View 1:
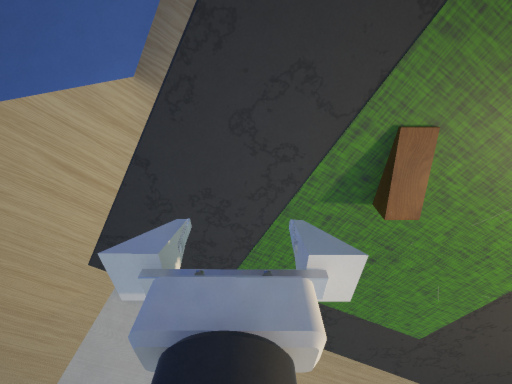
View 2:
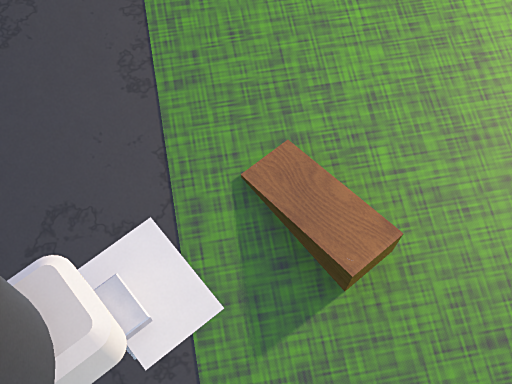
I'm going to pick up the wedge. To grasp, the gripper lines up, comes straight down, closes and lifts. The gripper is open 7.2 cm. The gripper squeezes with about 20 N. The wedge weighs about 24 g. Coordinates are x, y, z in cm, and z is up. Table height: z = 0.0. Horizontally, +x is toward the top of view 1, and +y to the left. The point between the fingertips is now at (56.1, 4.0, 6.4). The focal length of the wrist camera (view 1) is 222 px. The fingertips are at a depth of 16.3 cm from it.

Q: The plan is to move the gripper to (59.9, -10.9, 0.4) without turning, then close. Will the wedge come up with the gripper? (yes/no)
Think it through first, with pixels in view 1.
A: Open fingertips: (371, 143) and (453, 144)
Their height above the table: 0.4 cm
Way in: clear.
The fingers overlap it by 0.4 cm from their tips.
Width at the pads: 3.2 cm
Once gripped, the pads press on it head-on.
Weight: about 24 g
Center of mass: (402, 183), 3.8 cm horizontally from the middle of where it's gripped
The pads can hold that.
Answer: yes
